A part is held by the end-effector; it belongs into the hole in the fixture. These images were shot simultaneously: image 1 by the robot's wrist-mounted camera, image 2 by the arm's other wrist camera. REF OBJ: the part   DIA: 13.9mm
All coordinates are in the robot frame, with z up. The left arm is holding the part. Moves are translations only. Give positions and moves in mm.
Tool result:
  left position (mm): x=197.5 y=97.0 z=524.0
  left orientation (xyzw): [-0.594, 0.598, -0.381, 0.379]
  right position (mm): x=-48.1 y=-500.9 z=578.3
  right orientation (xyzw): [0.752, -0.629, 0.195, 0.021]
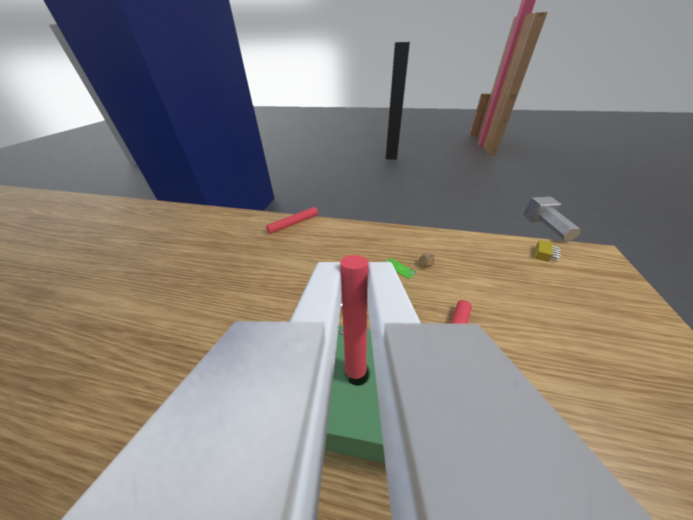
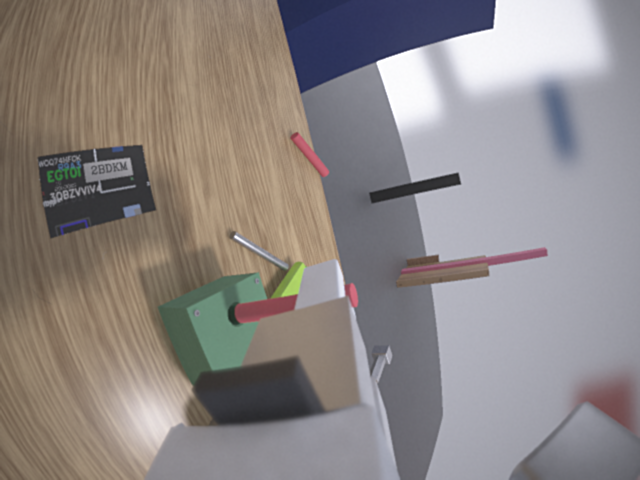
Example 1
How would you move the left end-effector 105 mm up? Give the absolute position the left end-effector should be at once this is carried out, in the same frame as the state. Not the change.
x=197.5 y=97.0 z=629.0
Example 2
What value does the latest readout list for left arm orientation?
[-0.594, 0.598, -0.381, 0.379]
